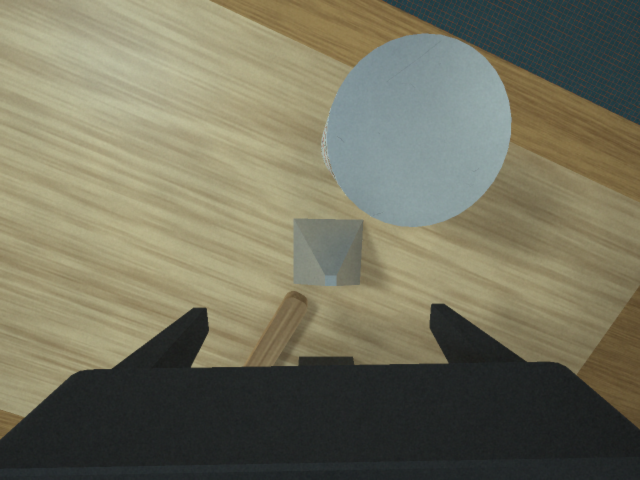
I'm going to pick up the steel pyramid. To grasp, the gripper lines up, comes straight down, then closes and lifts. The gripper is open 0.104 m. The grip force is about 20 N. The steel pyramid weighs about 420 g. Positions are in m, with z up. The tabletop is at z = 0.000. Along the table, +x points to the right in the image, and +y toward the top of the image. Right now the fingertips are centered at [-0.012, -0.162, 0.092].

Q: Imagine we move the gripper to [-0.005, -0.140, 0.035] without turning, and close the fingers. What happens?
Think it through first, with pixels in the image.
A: Open fingertips: [245, 241] and [413, 238]
Their height above the table: 0.035 m
Way in: clear.
Between the pads: nothing. They close 0.001 m to the side of it.
Answer: The fingers miss it, and close on air.

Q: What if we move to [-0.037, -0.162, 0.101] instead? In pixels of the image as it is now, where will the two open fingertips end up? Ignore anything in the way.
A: [145, 328] and [379, 324]

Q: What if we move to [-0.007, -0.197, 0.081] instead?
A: [229, 368] and [426, 365]

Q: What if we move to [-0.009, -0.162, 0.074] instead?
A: [225, 301] and [424, 298]
